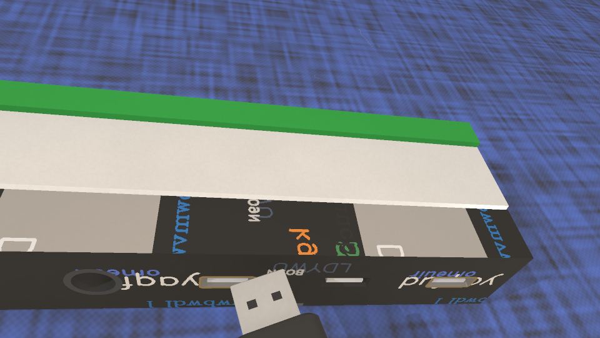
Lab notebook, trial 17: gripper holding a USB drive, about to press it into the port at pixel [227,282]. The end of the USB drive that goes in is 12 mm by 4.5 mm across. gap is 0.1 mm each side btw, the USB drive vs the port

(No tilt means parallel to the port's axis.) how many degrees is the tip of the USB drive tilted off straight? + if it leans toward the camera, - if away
-4°
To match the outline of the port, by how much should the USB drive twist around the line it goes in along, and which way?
Clockwise, 12°.
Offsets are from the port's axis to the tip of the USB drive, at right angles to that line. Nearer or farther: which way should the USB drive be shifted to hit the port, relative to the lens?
Farther
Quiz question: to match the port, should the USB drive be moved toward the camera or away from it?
Away from it
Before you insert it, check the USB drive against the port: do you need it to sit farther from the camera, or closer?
Farther
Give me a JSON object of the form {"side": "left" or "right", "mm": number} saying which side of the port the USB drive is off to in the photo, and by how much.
{"side": "right", "mm": 6.8}
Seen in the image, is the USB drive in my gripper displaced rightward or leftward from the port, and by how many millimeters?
Rightward, 6.8 mm
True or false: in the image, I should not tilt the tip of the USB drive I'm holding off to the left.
True
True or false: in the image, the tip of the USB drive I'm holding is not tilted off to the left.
False
